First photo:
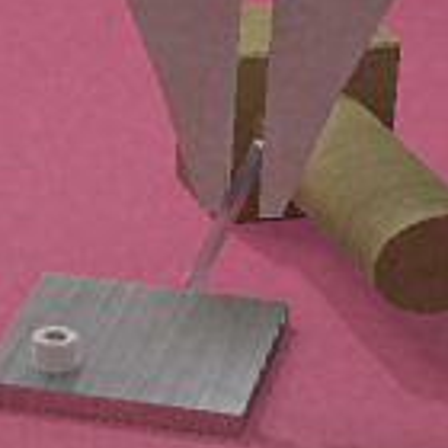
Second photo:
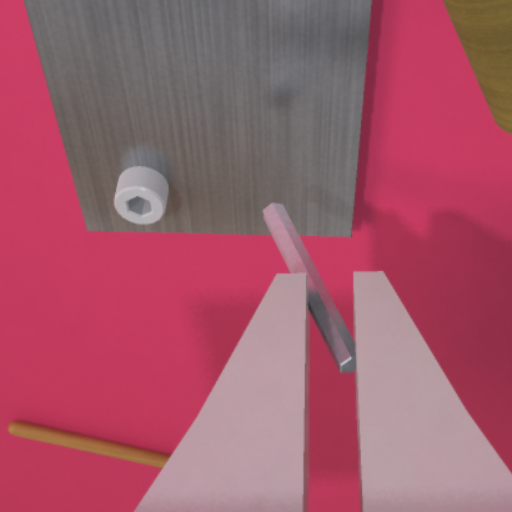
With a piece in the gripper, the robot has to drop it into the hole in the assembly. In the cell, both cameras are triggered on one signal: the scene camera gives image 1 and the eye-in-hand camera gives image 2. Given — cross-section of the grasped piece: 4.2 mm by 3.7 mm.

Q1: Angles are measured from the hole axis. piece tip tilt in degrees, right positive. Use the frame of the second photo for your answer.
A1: -21.2

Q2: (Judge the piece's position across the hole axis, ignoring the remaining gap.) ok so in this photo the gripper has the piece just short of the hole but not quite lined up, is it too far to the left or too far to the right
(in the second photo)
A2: too far to the right

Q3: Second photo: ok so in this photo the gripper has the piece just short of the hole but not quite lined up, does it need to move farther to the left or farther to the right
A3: farther to the left

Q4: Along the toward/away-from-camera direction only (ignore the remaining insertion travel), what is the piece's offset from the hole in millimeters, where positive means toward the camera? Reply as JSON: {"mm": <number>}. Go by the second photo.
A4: {"mm": 14}

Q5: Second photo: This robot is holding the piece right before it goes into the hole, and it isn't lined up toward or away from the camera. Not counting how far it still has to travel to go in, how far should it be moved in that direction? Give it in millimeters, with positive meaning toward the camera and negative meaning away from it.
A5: -14 mm

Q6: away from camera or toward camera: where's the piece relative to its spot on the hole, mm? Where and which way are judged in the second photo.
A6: toward camera, 14 mm
